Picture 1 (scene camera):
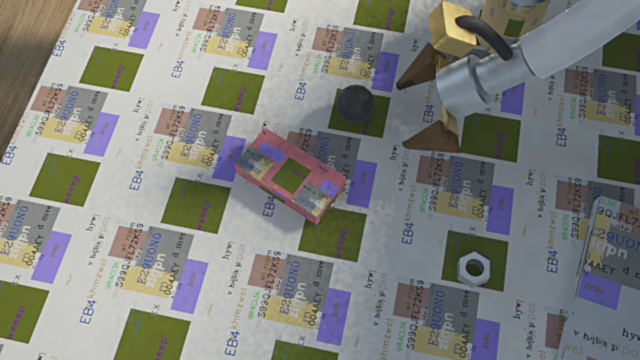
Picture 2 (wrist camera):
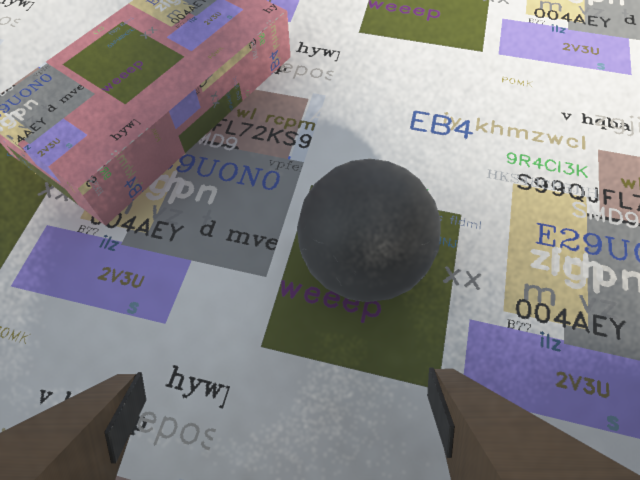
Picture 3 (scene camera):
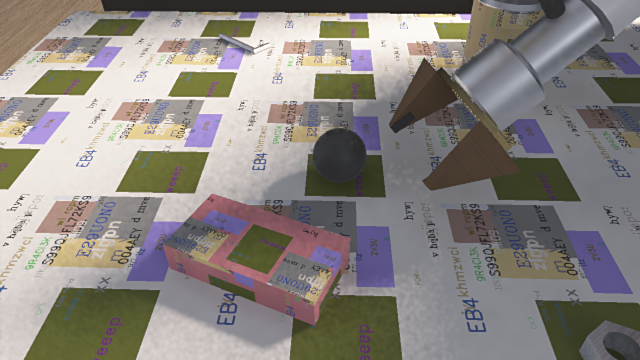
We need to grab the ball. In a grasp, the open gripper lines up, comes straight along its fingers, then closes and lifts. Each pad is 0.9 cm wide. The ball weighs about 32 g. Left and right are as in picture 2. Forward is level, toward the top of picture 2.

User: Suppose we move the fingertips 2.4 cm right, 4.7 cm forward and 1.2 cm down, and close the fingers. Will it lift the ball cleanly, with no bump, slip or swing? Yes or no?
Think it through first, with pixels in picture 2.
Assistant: Open fingertips: (251, 250) and (478, 246)
Their height above the table: 2.1 cm
Way in: clear.
The fingers overlap it by 2.1 cm from their tips.
Width at the pads: 4.5 cm
Once gripped, the pads press on it about 10° from head-on.
Weight: about 32 g
Center of mass: (368, 230)
The pads can hold that.
Answer: Yes
